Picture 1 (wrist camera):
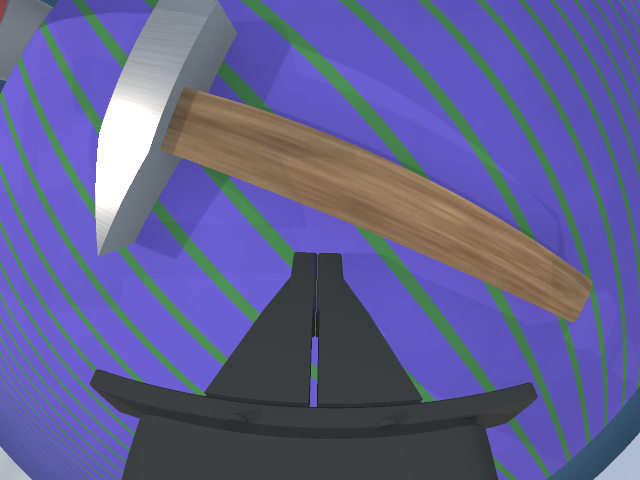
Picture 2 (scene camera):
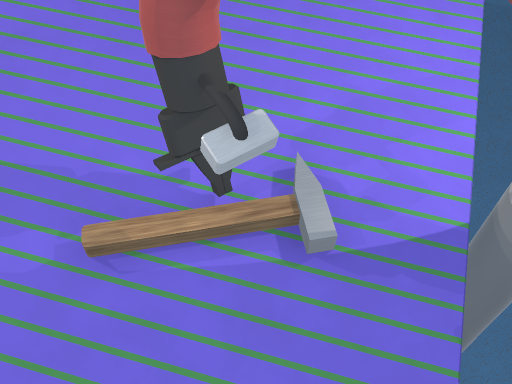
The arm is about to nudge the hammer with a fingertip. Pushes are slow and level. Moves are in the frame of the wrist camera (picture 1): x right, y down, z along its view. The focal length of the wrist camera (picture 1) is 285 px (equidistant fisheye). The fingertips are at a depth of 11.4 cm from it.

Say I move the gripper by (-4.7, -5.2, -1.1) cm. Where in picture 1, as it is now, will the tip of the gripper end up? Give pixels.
(200, 138)

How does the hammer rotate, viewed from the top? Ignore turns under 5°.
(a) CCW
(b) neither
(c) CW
a

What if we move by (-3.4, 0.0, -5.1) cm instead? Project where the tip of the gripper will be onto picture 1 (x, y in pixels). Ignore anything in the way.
(175, 286)
